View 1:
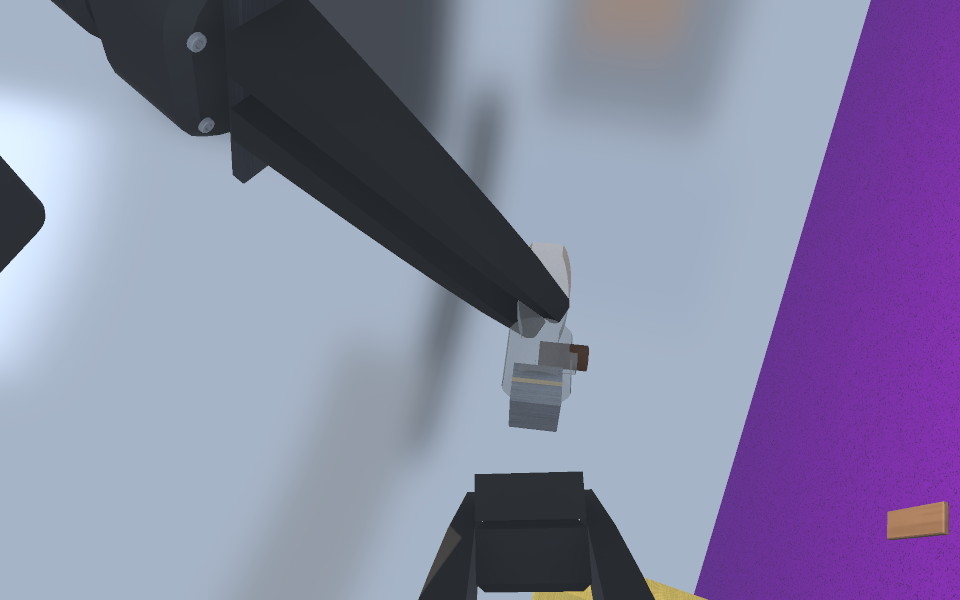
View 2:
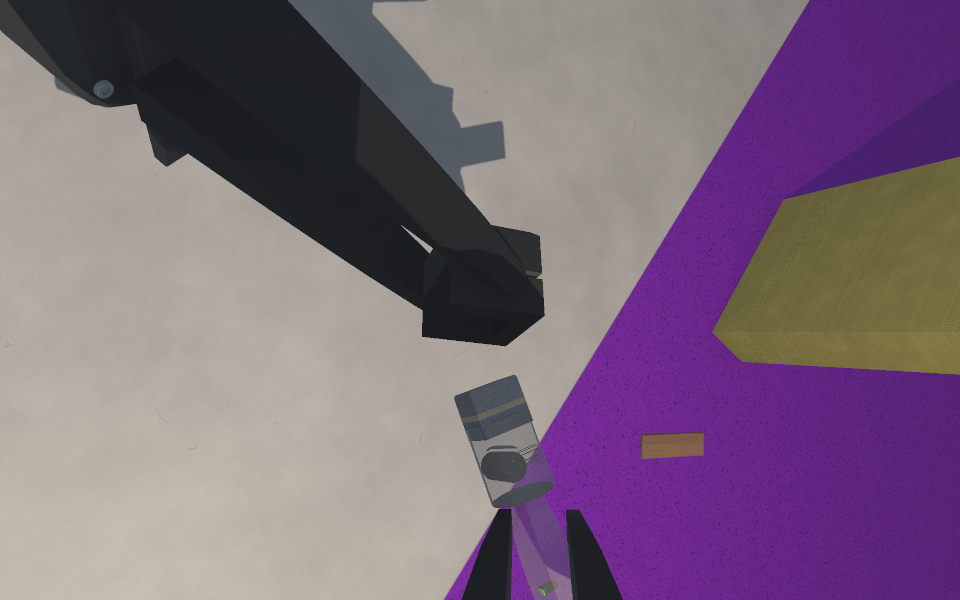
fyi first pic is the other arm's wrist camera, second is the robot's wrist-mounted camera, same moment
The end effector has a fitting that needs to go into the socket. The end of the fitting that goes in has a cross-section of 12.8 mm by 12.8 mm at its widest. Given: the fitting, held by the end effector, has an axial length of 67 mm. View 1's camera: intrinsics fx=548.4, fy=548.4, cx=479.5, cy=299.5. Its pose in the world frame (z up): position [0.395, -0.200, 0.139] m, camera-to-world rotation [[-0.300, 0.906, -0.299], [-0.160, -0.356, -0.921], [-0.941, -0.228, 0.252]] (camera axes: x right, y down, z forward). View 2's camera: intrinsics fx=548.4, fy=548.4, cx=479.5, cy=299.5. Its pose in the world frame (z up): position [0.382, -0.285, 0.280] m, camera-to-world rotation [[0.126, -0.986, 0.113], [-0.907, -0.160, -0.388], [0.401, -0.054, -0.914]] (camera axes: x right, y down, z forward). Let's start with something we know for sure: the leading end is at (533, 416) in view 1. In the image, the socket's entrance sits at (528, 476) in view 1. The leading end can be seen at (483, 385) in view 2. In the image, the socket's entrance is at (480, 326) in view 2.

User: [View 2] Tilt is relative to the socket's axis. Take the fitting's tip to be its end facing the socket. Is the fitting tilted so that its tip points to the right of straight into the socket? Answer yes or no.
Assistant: no
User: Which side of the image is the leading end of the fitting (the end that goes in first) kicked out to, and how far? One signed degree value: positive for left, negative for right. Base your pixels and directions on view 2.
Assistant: 19°
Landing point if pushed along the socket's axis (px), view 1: (537, 476)
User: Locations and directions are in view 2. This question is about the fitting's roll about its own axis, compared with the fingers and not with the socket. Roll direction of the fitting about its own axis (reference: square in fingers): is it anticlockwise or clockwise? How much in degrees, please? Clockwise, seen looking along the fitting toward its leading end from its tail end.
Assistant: Clockwise, 26°
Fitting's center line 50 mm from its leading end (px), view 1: (544, 283)
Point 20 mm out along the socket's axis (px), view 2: (481, 404)
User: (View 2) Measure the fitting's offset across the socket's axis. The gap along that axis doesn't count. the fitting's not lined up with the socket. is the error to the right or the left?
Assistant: to the right
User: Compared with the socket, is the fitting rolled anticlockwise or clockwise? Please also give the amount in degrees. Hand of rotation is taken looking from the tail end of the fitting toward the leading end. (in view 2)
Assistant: Anticlockwise, 3°
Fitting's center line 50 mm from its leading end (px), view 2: (556, 586)
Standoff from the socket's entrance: 15 mm
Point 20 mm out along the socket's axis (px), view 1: (524, 395)
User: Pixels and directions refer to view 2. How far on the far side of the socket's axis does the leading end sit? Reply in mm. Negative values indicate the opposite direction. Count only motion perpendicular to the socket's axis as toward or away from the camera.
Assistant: 3
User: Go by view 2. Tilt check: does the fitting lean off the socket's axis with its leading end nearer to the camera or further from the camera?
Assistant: Nearer
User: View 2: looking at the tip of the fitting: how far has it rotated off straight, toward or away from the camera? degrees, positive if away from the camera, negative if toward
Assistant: -16°
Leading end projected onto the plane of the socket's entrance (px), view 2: (483, 330)
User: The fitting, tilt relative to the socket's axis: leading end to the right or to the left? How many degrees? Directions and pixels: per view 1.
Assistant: Left, 7°
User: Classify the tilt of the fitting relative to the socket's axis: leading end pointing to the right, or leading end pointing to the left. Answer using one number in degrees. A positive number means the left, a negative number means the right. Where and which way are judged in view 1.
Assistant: 7
